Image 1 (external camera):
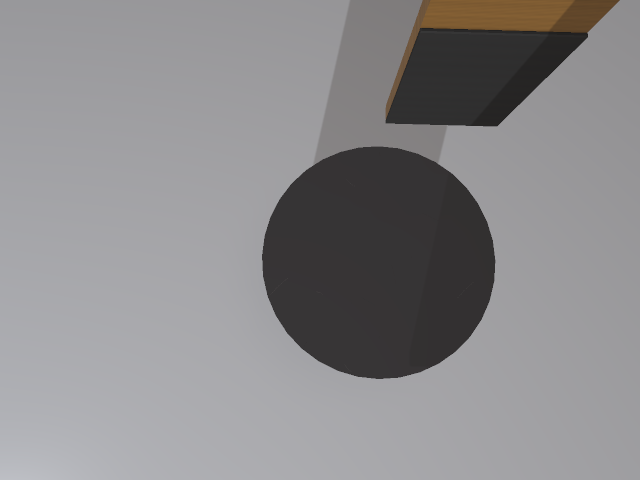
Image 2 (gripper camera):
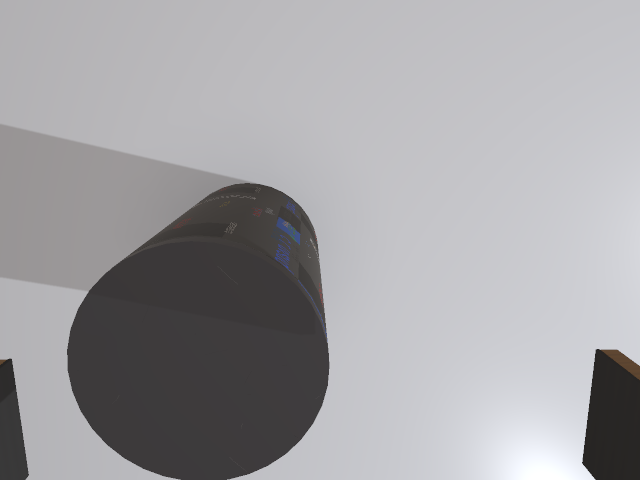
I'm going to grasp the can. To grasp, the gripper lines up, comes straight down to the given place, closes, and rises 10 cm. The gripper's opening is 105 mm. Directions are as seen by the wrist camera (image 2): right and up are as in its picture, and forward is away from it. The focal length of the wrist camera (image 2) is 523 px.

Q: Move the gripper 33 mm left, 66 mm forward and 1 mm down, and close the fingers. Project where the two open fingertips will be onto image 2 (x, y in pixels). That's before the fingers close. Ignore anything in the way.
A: (37, 349) and (376, 344)

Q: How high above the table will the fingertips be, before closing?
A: 92 mm

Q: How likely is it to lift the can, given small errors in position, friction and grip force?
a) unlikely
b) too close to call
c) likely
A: c
